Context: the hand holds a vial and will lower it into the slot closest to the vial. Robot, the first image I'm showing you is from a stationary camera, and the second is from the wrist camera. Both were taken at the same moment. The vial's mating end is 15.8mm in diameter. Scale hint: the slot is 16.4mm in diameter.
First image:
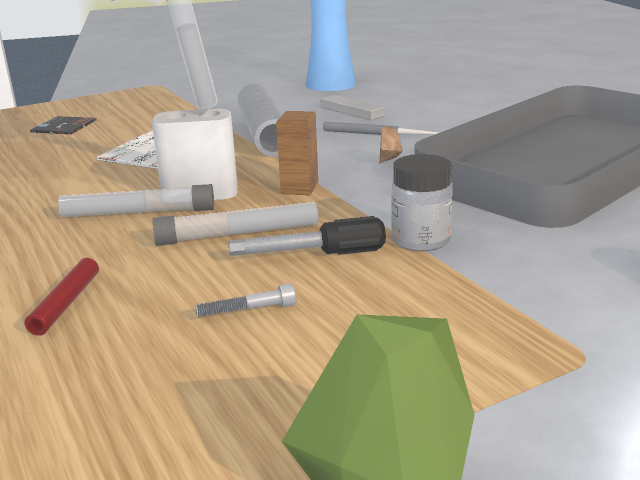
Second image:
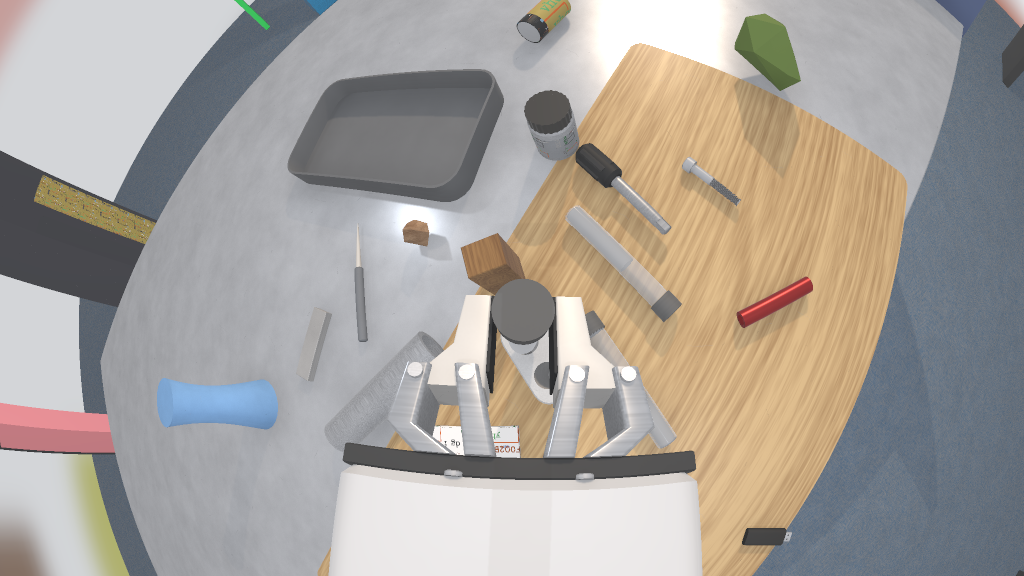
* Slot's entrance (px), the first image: (208, 113)
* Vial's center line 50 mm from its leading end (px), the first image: (190, 42)
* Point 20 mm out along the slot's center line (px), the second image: (516, 338)
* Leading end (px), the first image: (207, 104)

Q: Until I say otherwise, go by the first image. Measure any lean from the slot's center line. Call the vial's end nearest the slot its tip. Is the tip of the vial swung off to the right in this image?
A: Yes.

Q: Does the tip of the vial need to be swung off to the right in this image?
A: No.
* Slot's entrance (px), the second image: (525, 341)
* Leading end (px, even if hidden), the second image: (522, 340)

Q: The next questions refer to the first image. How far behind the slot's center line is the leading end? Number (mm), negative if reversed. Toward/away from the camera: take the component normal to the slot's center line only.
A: 0.1

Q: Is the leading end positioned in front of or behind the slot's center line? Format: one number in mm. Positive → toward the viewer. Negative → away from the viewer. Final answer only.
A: -0.1

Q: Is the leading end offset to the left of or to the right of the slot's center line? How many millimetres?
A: Left, 0.1 mm

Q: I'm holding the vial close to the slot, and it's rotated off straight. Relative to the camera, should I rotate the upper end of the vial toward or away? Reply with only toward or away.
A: away

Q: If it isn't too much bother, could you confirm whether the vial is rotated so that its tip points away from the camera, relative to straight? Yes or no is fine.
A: Yes
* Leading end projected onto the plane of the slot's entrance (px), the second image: (525, 341)
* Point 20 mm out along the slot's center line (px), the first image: (206, 87)
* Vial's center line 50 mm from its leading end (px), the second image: (522, 331)
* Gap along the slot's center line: 6.9 mm
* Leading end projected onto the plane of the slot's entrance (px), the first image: (208, 113)
